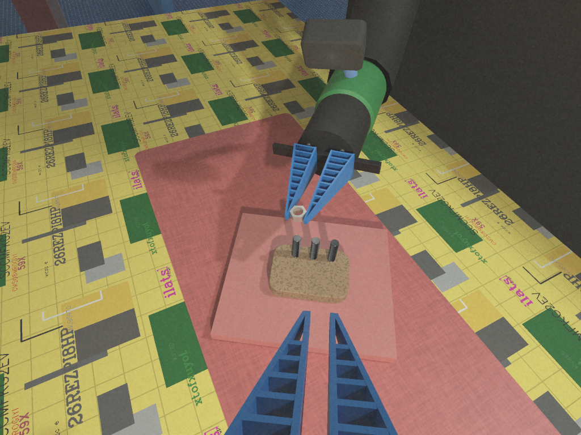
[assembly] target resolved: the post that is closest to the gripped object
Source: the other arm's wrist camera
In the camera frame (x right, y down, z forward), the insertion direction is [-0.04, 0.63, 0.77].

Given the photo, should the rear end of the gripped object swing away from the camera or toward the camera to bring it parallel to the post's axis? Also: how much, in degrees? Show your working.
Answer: If it were straight, the gripped object would be seen about 39° from end-on
It's seen about 39° from end-on
Its rear end leans 39 - 39 = 0°
Answer: 0°
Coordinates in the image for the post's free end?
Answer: (297, 238)
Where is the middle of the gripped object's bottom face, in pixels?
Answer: (298, 216)
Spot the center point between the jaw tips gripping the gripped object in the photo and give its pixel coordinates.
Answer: (295, 219)
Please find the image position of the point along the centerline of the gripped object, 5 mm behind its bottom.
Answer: (298, 212)
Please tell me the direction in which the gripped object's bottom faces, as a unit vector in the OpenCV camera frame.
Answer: [0.09, 0.63, 0.77]
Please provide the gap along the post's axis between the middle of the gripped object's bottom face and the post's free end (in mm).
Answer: 28.8 mm
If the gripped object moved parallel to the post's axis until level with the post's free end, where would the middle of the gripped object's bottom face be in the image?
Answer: (296, 235)
